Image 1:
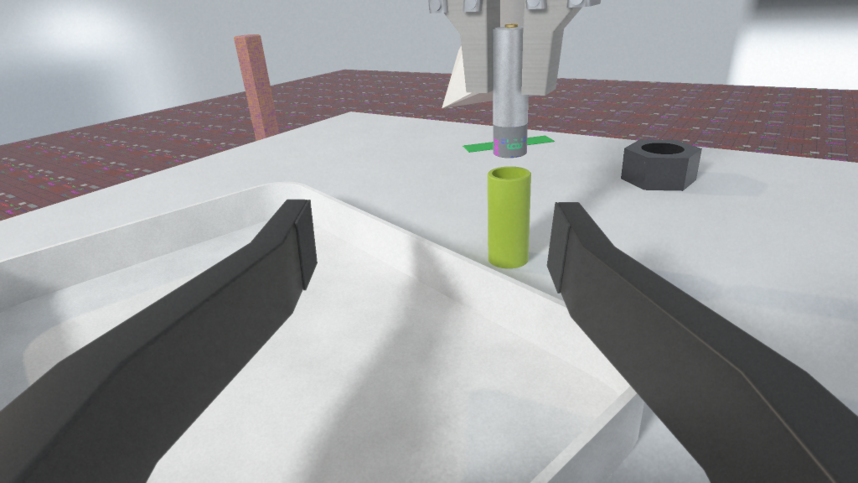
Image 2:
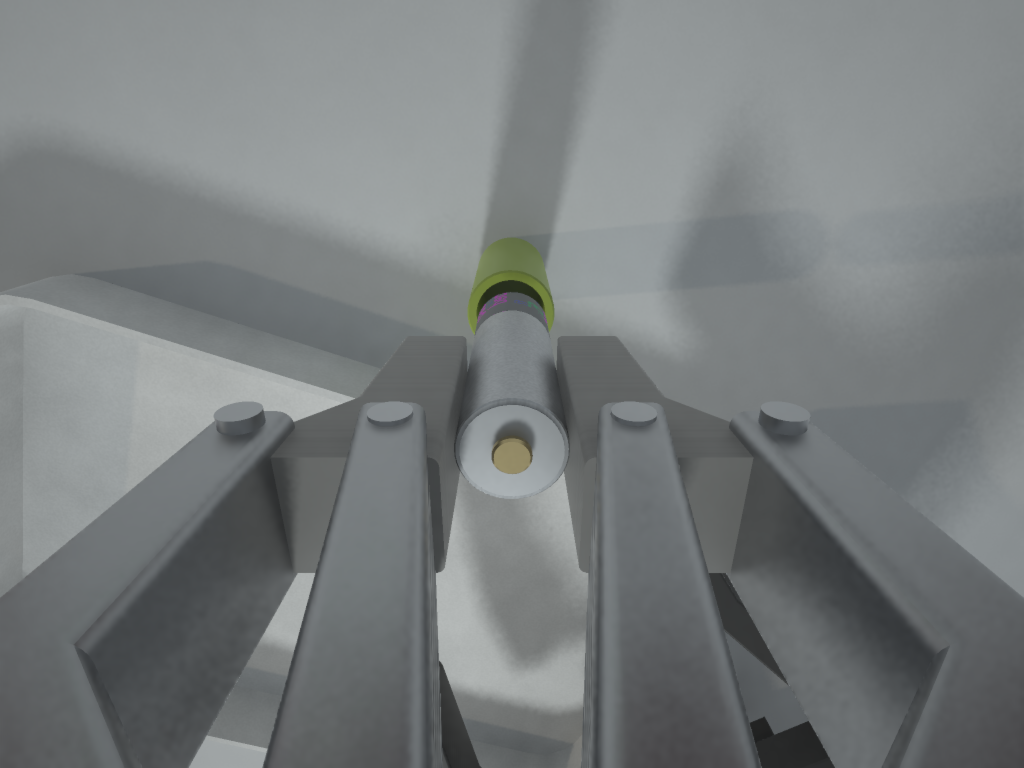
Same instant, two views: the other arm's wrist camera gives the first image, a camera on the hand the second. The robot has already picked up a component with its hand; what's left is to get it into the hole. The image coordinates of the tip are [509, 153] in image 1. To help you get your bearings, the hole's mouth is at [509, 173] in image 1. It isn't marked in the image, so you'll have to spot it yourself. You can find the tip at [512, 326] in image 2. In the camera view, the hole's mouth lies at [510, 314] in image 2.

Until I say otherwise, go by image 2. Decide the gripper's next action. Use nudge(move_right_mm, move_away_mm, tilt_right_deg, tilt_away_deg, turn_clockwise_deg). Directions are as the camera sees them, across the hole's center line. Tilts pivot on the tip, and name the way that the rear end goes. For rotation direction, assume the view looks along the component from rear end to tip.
nudge(-0.2, 0.1, 0, 0, 0)
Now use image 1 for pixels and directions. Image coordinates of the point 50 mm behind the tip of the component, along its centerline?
[511, 27]
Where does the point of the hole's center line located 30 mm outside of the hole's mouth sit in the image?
[509, 103]
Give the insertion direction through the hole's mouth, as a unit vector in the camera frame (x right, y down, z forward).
[0.06, 0.89, 0.45]
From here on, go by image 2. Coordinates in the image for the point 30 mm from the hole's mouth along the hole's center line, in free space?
[510, 365]
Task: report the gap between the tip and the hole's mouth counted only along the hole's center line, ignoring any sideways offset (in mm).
8.8 mm
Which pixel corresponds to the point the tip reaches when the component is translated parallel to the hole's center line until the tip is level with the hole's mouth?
[512, 313]
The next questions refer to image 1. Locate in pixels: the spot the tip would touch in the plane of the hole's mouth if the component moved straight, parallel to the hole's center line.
[509, 173]
